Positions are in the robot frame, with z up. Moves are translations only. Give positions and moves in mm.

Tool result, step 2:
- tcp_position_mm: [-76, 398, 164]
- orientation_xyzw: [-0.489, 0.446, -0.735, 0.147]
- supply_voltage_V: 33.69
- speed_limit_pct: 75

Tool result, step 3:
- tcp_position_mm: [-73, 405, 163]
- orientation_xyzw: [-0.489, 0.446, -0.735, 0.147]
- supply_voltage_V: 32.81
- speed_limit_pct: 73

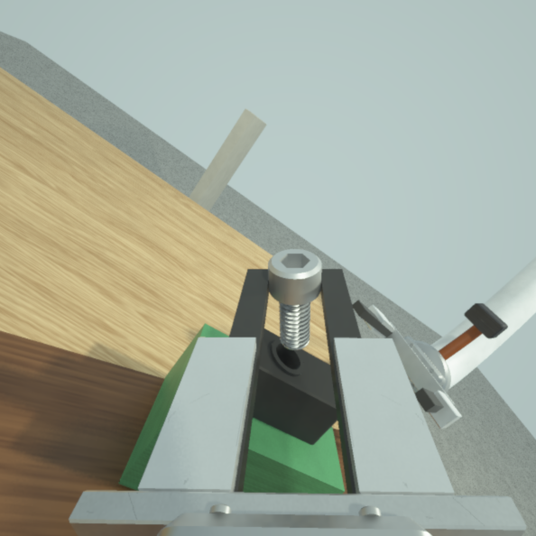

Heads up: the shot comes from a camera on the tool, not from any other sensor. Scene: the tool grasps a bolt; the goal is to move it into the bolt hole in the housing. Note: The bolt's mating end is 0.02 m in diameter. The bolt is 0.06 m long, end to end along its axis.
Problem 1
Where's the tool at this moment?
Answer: [-73, 405, 163]
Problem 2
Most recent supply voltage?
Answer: 32.81 V
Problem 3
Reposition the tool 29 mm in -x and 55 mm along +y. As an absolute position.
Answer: [-102, 460, 163]
